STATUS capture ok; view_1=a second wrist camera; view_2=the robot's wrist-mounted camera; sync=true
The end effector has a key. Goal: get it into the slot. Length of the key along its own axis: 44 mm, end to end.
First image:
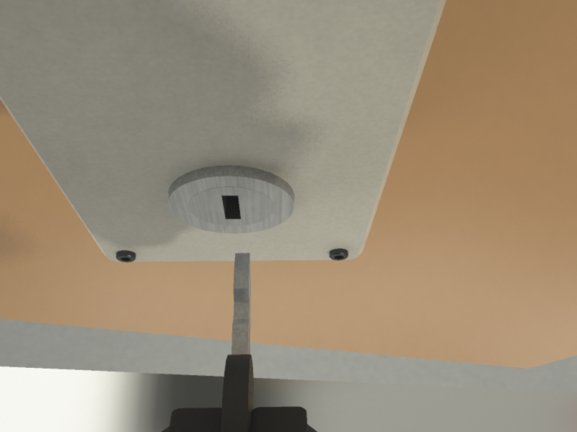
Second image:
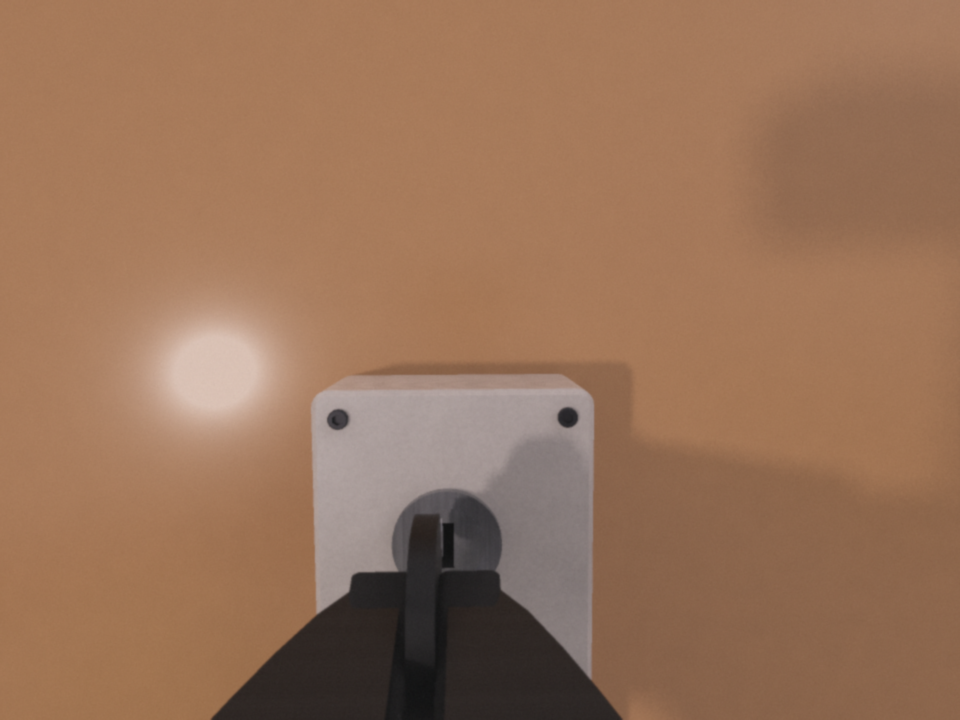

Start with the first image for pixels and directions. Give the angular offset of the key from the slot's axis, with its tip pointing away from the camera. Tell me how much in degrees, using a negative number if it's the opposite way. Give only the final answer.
0
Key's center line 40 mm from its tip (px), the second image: (422, 648)
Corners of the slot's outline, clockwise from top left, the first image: (221, 195), (238, 195), (241, 218), (225, 219)
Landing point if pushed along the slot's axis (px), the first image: (243, 218)
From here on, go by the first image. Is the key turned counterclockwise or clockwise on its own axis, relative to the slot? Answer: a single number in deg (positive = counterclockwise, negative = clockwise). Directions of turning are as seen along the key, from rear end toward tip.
0
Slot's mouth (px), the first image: (231, 207)
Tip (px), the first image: (242, 255)
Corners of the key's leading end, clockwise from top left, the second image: (428, 529), (442, 529), (442, 543), (428, 543)
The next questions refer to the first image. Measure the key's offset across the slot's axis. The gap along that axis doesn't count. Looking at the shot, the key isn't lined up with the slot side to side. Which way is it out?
Right
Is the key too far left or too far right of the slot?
right
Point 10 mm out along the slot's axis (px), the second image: (445, 565)
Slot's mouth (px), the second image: (446, 545)
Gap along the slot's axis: 7.2 mm
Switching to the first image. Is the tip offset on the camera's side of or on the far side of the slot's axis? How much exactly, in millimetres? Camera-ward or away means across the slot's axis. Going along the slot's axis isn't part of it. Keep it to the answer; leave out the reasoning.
Far side, 4.3 mm
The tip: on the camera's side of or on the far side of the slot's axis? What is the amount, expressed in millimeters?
Far side, 4.3 mm
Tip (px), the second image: (435, 536)
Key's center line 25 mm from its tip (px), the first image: (240, 403)
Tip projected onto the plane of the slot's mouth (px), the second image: (437, 523)
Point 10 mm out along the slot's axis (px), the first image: (230, 261)
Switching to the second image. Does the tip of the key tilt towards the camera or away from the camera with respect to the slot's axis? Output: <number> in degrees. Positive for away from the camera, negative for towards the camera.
0
